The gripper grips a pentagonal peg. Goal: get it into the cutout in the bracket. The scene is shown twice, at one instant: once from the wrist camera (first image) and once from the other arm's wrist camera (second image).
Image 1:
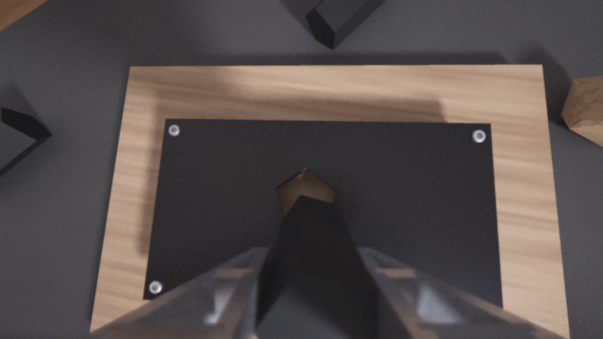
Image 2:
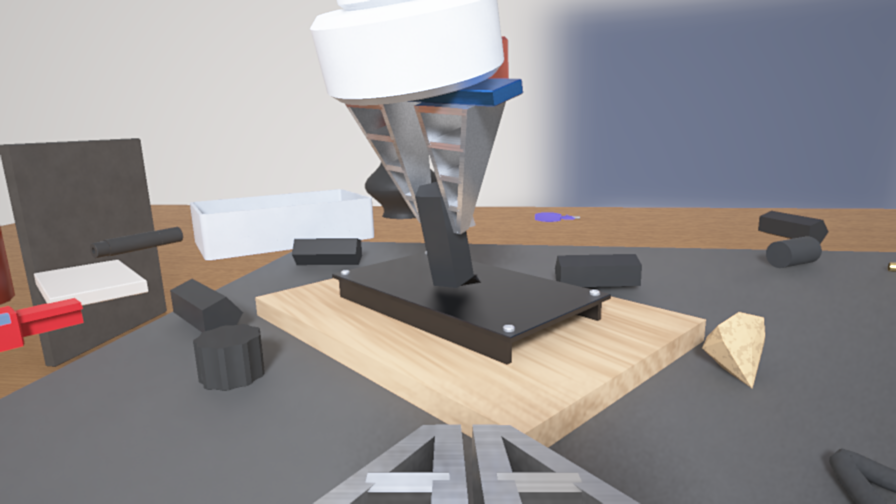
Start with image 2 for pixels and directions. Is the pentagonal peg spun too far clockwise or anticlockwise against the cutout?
anticlockwise
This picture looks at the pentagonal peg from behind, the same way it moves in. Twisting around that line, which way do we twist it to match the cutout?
Clockwise.
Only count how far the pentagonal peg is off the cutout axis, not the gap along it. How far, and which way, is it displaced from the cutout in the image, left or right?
4 mm left
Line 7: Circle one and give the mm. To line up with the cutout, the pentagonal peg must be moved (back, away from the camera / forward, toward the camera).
Back, away from the camera, 7 mm
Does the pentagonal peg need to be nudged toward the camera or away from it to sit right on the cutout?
Away from it
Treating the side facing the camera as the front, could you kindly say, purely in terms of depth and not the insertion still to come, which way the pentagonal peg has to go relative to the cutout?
Toward the back
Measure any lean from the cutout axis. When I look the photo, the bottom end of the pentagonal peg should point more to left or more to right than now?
left
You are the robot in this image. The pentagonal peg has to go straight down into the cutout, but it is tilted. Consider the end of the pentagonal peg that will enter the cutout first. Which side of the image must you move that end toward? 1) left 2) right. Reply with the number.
1
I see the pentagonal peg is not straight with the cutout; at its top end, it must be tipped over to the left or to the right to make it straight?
It must be tipped to the right.
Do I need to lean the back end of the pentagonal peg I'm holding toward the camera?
No.
